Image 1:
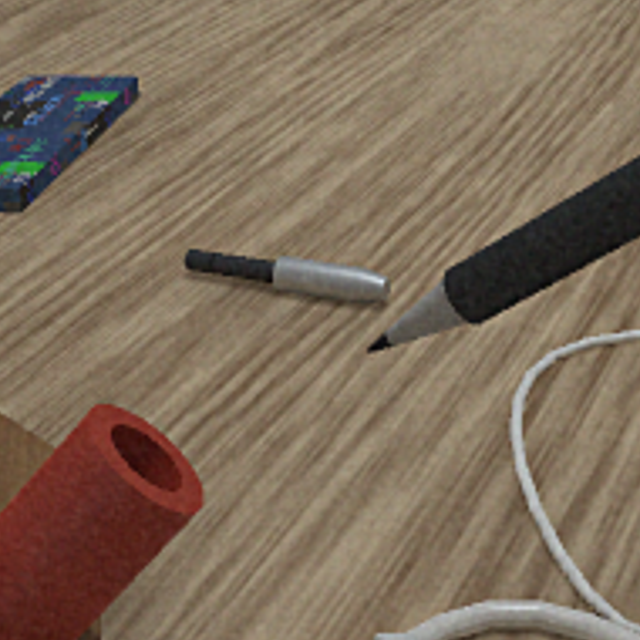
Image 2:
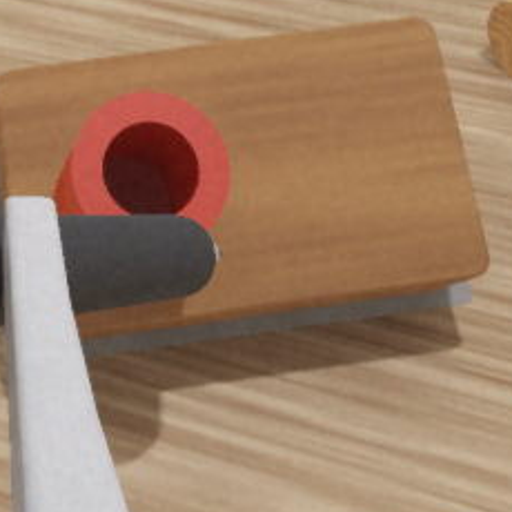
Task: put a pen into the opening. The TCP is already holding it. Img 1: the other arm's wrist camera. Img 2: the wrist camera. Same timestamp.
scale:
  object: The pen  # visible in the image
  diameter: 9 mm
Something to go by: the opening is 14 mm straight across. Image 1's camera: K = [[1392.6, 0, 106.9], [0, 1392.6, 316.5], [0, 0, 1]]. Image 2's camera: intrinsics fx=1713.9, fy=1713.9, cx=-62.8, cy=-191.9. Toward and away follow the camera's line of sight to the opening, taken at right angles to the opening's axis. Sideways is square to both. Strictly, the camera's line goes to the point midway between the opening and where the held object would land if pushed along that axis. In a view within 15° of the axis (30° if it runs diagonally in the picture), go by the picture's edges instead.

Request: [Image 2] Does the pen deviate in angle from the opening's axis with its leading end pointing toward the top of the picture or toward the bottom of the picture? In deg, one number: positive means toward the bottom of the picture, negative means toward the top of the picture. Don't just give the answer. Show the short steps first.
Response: Leading end at (218, 252)
50 mm back along its center line: (85, 263)
If it were straight, that would be at (303, 194)
The difference has a component of 62.8 px toward the bottom of the picture
At about 10.77 px/mm, that's 62.8 / 10.77 = 5.8 mm
Its rear end leans asin(5.8 / 50) = 7° that way, so its leading end points toward the top of the picture
Final answer: -7
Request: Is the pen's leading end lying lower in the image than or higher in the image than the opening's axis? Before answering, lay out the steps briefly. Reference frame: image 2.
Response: Leading end at (218, 252), opening at (150, 170)
Gap along the axis ≈ 34.2 mm
Pushed straight in, it lands at (179, 279)
Its miss has a component of 109.6 px toward the bottom of the picture
Scale that way ≈ 7.2 px/mm
Offset = 109.6 / 7.2 = 15.2 mm
Final answer: Lower
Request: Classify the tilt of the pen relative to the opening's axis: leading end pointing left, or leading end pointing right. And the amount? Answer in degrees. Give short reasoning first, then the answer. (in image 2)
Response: Leading end at (218, 252)
50 mm back along its center line: (85, 263)
If it were straight, that would be at (303, 194)
The difference has a component of 213.5 px left
At about 10.51 px/mm, that's 213.5 / 10.51 = 20.3 mm
Its rear end leans asin(20.3 / 50) = 24° that way, so its leading end points right
Final answer: 24° right
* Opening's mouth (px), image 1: (146, 457)
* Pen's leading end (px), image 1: (369, 350)
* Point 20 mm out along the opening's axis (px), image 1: (229, 366)
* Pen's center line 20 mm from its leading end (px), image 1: (473, 291)
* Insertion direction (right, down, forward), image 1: [-0.61, 0.72, 0.35]
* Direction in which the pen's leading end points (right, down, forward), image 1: [-0.60, 0.43, 0.67]
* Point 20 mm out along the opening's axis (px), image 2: (169, 146)
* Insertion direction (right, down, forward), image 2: [-0.01, 0.35, 0.94]
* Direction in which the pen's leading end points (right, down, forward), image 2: [0.40, 0.21, 0.89]
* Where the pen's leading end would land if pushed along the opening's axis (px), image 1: (223, 503)
